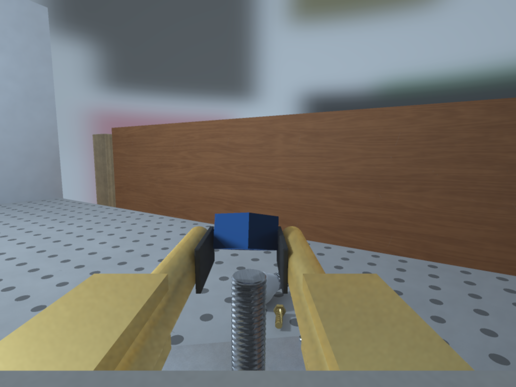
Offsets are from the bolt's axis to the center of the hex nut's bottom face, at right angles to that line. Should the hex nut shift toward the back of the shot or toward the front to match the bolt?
Toward the back

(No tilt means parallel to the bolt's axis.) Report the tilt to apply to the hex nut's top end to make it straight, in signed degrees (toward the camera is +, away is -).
+20°

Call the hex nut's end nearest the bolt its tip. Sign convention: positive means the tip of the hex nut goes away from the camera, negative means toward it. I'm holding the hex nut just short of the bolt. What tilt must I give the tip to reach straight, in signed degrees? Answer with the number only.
20

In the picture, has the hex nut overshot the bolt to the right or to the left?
It has overshot to the left.

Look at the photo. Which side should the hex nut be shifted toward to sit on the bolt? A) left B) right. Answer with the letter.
B

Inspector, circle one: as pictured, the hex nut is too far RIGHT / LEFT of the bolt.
Left
